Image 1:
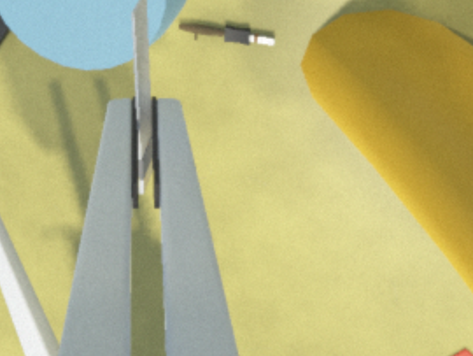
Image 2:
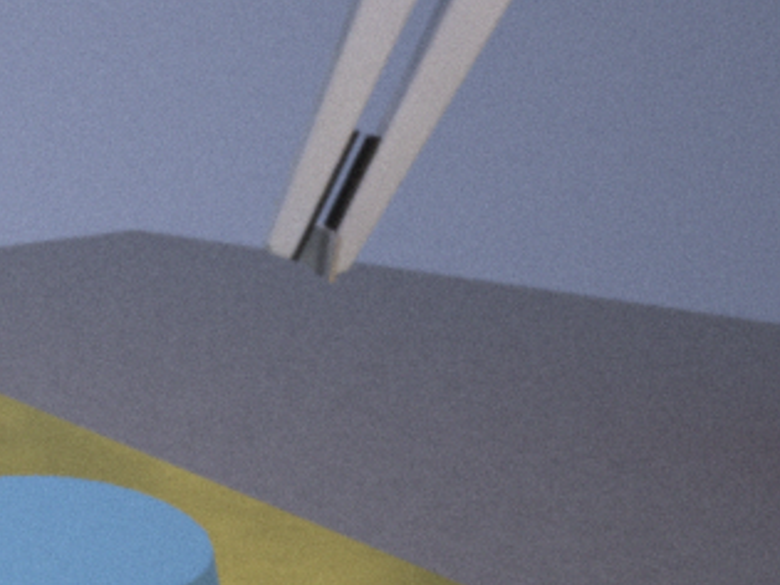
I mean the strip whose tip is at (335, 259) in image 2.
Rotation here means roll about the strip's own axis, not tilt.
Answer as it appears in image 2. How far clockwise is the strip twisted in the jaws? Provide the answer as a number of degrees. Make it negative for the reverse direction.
-17
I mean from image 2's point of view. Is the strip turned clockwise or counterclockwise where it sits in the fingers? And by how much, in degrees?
counterclockwise, 17°
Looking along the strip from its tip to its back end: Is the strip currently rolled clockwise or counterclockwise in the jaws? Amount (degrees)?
counterclockwise, 17°
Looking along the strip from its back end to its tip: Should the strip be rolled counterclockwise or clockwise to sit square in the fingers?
counterclockwise
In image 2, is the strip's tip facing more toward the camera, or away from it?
toward
